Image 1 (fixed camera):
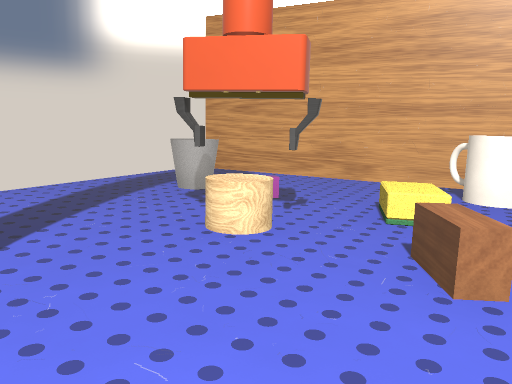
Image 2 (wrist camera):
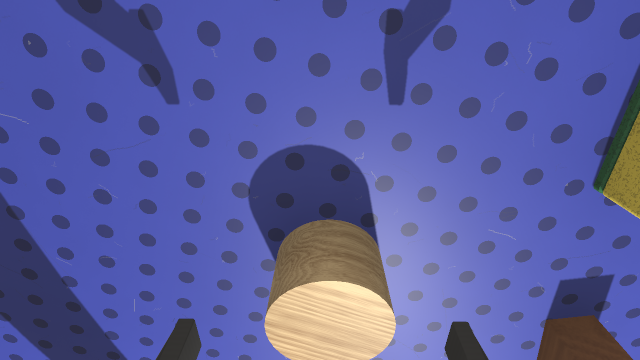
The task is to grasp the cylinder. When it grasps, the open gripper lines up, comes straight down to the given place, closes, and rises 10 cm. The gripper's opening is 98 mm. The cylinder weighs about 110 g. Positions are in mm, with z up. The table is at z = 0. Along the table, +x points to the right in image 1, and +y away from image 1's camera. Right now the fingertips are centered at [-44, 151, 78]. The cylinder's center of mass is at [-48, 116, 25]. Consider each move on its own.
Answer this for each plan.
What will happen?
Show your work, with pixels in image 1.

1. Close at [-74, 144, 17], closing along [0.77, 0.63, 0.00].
Open fingertips: [176, 209] and [252, 200]
Their height above the table: 17 mm
Way in: clear.
The fingers overlap it by 34 mm from their tips.
They meet a corner or a slope.
That's too steep for friction to hold.
Answer: It slips out as the fingers close.

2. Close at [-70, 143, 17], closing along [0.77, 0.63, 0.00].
Open fingertips: [180, 209] and [255, 200]
Their height above the table: 17 mm
Way in: clear.
The fingers overlap it by 34 mm from their tips.
They meet a corner or a slope.
That's too steep for friction to hold.
Answer: It slips out as the fingers close.
